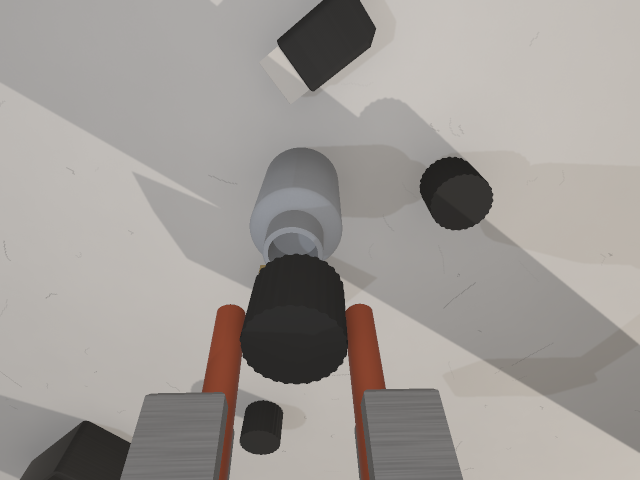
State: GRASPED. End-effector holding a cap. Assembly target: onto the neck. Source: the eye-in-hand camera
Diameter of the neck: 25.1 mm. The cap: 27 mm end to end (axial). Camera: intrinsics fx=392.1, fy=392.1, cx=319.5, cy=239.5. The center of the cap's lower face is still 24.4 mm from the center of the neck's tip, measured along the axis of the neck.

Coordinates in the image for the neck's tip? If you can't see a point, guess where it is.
[293, 254]

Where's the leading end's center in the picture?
[298, 291]

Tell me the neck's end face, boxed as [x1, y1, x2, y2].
[263, 228, 322, 278]

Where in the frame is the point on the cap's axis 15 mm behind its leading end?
[296, 320]

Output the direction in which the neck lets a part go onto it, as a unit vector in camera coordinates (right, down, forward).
[0.01, -0.51, 0.86]

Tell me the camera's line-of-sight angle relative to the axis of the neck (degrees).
33

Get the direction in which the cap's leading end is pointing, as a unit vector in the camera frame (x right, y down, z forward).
[0.01, -0.50, 0.87]

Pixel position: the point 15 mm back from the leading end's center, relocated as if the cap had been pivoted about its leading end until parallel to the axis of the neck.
[296, 320]

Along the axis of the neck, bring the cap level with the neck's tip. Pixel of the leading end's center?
[302, 254]

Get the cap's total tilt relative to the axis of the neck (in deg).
1
